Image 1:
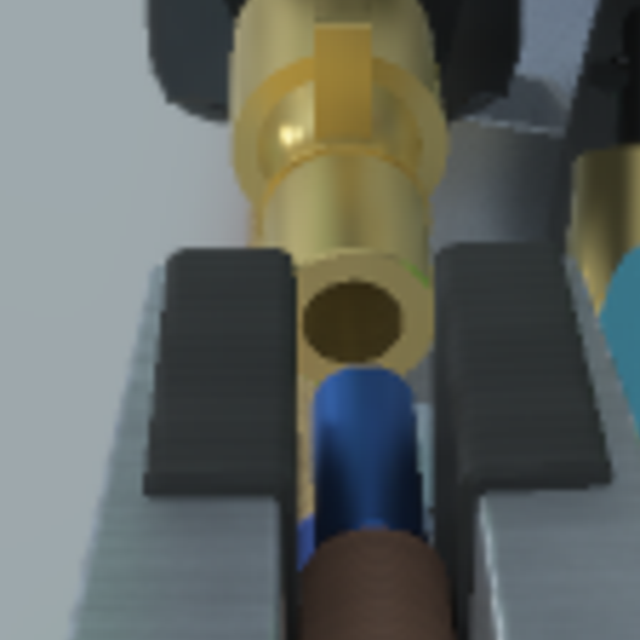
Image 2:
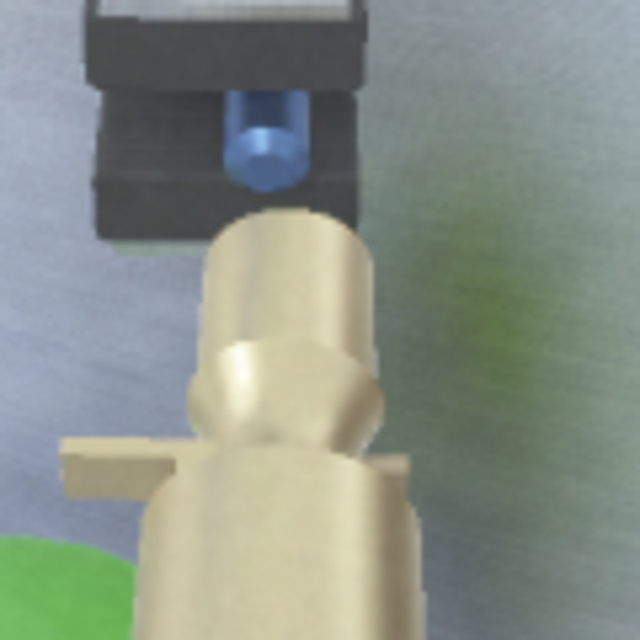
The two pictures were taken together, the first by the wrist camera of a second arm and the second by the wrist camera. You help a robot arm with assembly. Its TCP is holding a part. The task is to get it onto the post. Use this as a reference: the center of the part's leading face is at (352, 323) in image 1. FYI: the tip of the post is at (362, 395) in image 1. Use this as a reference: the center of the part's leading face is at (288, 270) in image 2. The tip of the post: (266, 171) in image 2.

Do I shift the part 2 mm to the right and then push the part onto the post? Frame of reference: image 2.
Not yet. That move goes the wrong way. Move the part 2 mm to the left. Then guide it straight on.
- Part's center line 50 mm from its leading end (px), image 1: (330, 24)
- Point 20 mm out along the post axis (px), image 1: (354, 246)
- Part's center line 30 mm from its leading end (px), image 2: (279, 586)
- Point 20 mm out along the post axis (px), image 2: (265, 352)
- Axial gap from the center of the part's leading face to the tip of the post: 12 mm
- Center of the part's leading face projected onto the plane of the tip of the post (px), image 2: (287, 168)
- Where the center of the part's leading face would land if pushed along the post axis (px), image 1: (357, 415)
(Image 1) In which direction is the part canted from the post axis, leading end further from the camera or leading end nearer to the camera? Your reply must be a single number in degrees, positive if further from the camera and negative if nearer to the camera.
+2
